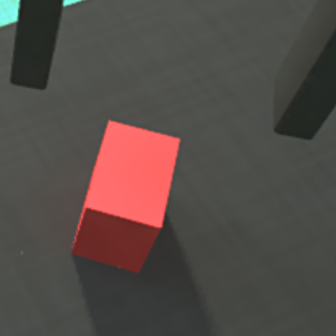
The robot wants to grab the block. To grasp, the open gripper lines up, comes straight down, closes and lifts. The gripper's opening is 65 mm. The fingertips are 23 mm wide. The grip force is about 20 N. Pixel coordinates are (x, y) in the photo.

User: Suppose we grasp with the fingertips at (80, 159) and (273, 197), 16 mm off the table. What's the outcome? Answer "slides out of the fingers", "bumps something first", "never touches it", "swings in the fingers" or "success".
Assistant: success
